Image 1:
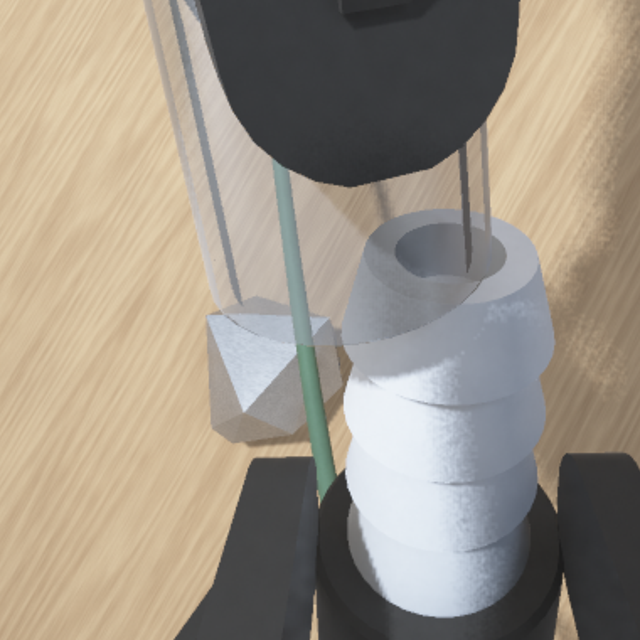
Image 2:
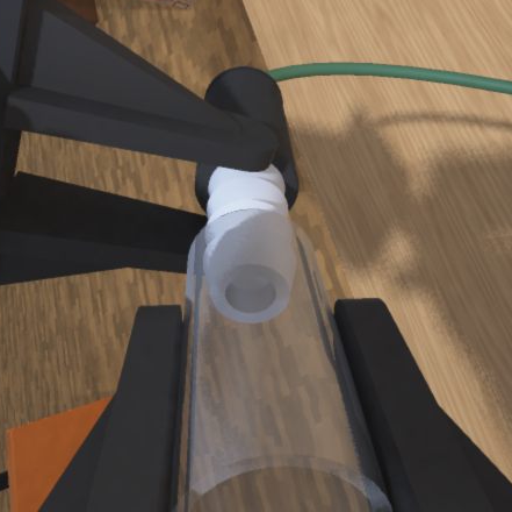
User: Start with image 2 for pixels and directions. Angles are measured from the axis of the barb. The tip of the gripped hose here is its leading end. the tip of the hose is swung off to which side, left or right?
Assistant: left

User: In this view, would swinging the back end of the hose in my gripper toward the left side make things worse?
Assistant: No

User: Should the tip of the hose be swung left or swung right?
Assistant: It should be swung right.

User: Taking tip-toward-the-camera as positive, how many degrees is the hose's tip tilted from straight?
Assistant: -5 degrees

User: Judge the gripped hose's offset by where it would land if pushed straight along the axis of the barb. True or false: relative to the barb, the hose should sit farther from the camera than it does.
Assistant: True
